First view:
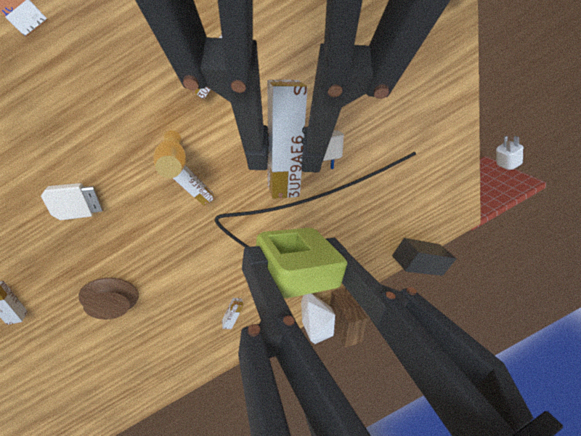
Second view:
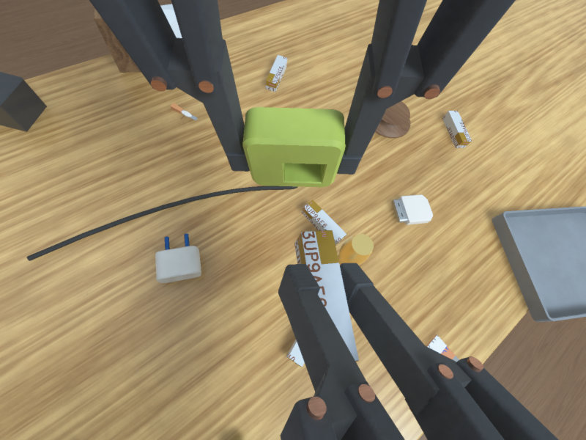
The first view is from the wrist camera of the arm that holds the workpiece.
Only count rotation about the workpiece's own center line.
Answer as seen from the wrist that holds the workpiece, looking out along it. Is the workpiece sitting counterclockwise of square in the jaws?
yes
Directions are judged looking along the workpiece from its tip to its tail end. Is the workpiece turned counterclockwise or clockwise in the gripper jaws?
clockwise
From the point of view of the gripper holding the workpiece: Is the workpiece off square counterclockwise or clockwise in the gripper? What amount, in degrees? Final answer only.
13° counterclockwise
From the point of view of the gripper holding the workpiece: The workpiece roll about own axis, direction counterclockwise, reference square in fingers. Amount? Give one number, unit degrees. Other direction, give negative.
13
